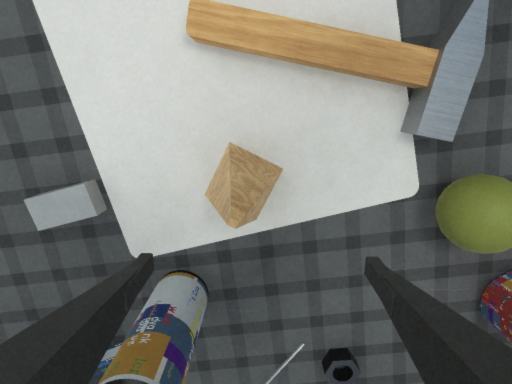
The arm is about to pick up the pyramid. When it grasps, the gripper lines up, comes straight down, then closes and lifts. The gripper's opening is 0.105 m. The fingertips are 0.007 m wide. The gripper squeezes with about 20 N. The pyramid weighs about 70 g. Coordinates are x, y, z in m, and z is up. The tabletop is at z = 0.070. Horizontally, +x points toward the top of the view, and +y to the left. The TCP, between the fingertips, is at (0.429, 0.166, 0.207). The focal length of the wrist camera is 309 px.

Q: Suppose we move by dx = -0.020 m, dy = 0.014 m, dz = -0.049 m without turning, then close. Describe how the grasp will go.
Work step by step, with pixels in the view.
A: Open fingertips: (159, 254) and (316, 257)
Their height above the table: 0.088 m
Way in: clear.
Between the pads: nothing. They close 0.018 m to the side of it.
Answer: The fingers miss it, and close on air.
